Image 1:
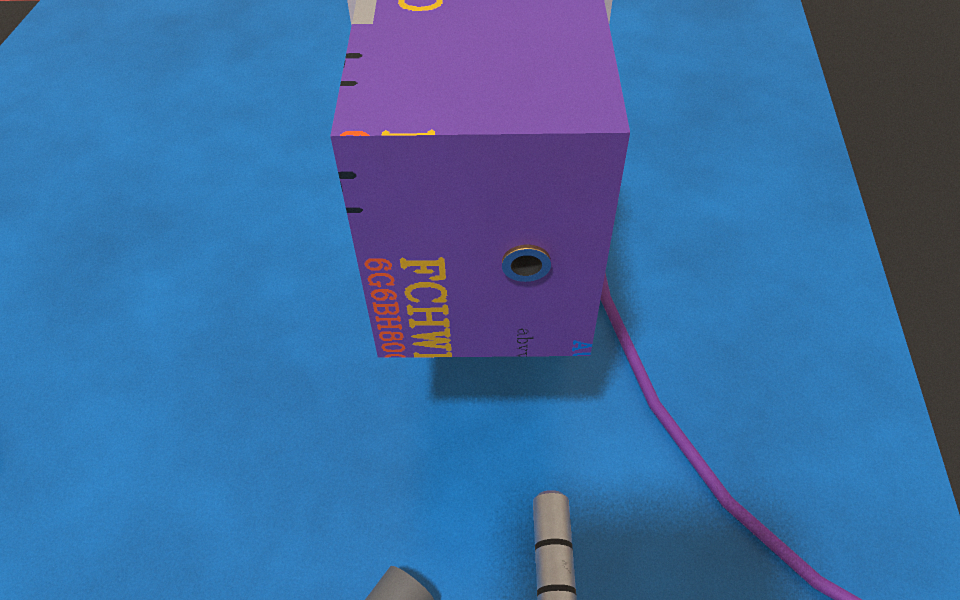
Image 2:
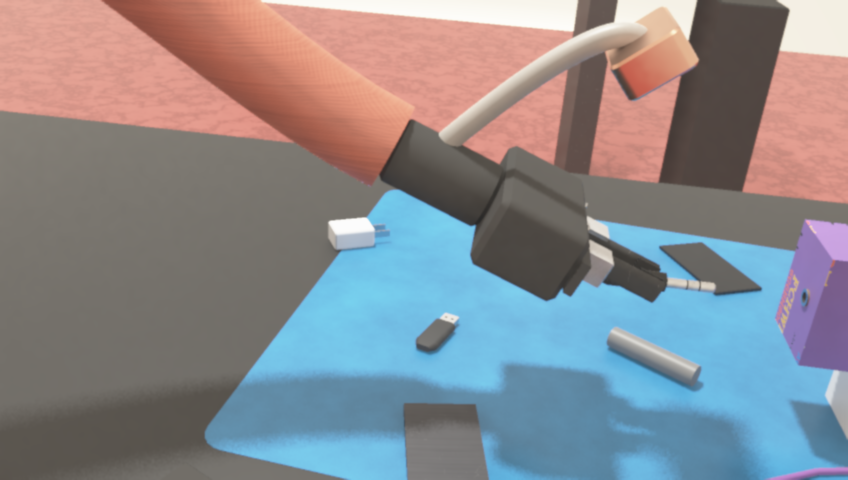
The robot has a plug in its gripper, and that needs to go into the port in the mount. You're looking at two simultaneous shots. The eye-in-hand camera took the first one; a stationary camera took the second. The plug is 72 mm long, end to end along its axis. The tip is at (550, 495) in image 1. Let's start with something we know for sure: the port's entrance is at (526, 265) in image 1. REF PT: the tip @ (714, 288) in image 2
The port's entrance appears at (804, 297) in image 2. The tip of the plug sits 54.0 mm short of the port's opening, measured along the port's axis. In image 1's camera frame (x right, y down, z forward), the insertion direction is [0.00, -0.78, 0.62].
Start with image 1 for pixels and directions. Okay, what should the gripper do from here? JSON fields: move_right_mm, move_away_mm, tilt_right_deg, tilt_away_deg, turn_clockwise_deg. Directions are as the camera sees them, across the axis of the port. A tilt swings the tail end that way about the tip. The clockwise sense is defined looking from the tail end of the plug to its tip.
{"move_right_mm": -2.1, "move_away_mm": -0.5, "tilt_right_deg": 0, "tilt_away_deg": 0, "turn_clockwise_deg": 0}

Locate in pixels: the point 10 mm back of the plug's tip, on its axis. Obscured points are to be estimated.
(553, 551)

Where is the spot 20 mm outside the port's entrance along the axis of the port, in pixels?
(530, 338)

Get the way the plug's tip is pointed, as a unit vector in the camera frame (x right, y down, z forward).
[0.00, -0.78, 0.62]

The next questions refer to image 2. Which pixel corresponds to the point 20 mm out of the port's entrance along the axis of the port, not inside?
(770, 293)

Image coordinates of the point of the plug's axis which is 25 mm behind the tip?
(673, 283)

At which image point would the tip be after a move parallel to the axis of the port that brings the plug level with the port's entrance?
(805, 299)

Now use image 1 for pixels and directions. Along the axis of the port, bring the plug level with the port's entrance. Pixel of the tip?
(536, 266)
